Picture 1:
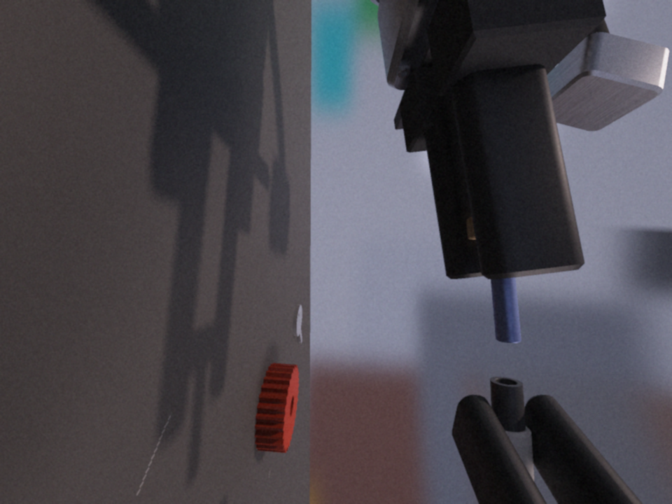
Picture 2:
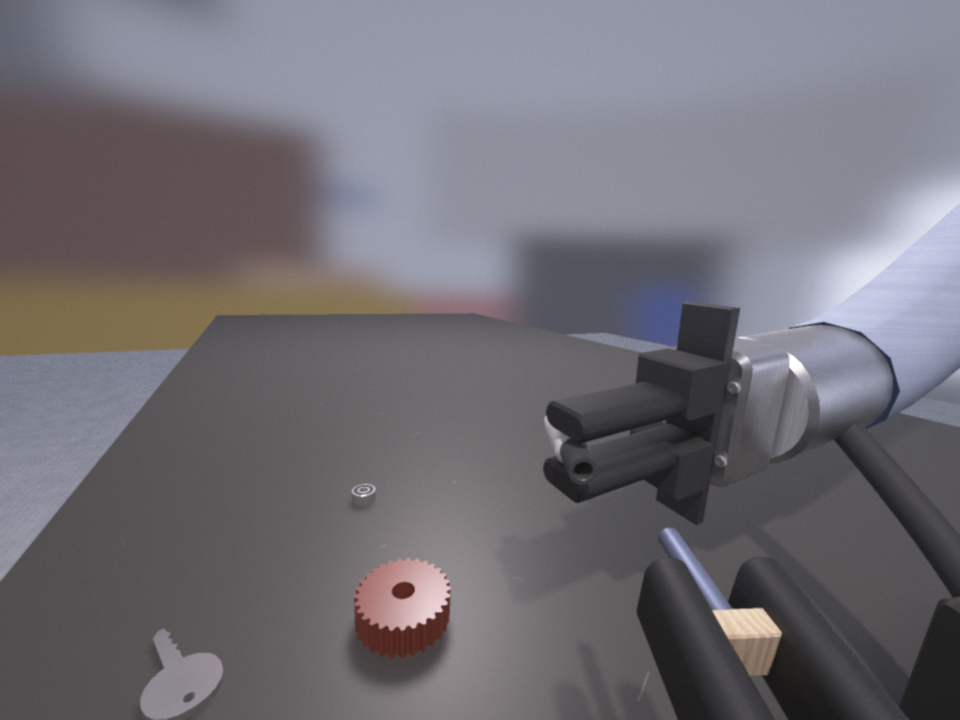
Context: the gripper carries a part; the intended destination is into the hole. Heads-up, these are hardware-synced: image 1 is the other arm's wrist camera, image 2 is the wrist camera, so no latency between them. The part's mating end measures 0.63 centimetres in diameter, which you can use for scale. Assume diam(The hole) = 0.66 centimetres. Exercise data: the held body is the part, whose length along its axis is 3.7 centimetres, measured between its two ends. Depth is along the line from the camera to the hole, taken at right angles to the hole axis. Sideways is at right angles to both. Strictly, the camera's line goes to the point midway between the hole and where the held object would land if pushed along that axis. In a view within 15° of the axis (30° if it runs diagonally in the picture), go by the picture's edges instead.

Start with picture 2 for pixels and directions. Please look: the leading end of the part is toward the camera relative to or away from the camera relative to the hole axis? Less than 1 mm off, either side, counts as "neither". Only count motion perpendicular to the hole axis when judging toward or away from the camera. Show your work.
Picture 2: tip at (667, 535), hole at (583, 471)
Picture 1: tip at (508, 340), hole at (506, 381)
Let g be the gap along the axis, d the offset away from picture 2's camera, and s the offset to the right in picture 2
s ≈ 12.6 mm
In picture 2 it looks 26.6 mm out along the axis: 0.55 g + 0.83 d - 0.06 s = 26.6
In picture 1 it looks 10.9 mm out along the axis: 0.96 g - 0.25 d - 0.14 s = 10.9
Solving: g = 18.6 mm, d = 20.7 mm
So: Away
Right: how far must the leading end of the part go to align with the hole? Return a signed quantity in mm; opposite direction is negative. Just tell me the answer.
-12.6
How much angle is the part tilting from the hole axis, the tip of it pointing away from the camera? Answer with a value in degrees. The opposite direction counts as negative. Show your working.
If it were straight, the part would be seen about 44° from end-on
It's seen about 48° from end-on
Its back end leans 48 - 44 = 4° away from the camera, so its tip points toward the camera
So: -4
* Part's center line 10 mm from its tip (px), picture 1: (505, 305)
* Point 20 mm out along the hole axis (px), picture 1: (502, 323)
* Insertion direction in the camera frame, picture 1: [0.00, 1.00, -0.10]
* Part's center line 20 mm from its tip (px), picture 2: (705, 592)
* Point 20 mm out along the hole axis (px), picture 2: (601, 507)
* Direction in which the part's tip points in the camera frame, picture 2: [-0.05, -0.32, 0.95]
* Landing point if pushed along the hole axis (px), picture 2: (643, 499)
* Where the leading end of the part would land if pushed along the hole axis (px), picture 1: (512, 408)
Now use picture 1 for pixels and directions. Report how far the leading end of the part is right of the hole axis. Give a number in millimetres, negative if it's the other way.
1.2
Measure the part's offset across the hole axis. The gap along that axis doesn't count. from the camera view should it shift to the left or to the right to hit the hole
to the left
